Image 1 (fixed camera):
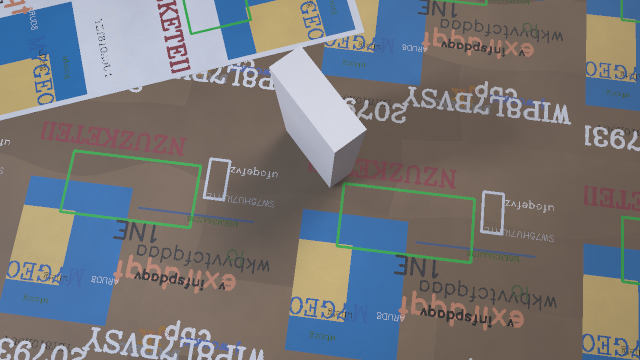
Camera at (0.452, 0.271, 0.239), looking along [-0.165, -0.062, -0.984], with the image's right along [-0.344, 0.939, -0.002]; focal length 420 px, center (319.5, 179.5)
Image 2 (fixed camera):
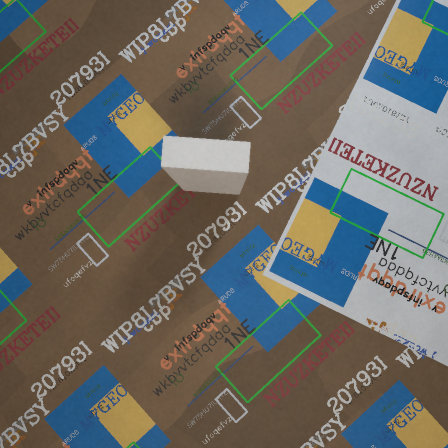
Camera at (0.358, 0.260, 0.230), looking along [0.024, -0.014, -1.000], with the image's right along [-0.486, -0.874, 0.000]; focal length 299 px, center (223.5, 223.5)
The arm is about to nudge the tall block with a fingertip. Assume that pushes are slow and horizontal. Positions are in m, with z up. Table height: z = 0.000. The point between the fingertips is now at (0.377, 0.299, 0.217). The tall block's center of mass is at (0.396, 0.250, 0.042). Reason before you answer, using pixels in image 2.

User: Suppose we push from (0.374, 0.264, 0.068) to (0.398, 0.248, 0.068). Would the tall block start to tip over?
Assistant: Center of mass: (209, 171)
Path: (204, 210) to (208, 157)
The push is 0.068 m up, and the edge of the base is 0.008 m past the center of mass.
Tipping takes table friction over about 0.1, and most tables have more.
Answer: Yes
